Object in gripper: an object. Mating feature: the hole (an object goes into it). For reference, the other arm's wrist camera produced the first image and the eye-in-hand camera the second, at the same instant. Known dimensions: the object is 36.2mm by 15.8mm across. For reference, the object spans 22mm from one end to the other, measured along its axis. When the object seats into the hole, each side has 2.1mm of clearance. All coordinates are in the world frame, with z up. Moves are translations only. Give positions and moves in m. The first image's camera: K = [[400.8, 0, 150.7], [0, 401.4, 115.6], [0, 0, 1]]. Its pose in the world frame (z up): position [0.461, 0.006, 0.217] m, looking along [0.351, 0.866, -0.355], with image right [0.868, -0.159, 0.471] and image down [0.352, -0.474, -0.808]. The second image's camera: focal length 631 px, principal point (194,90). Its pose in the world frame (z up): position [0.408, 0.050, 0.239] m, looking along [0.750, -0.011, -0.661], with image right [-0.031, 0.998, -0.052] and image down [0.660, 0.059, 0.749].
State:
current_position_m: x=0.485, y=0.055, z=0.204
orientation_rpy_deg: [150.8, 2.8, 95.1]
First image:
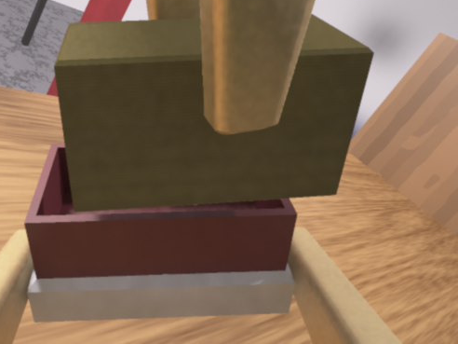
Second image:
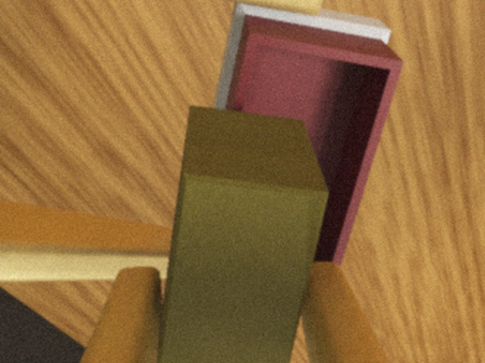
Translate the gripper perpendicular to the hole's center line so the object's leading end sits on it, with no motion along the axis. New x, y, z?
x=0.481, y=0.065, z=0.202
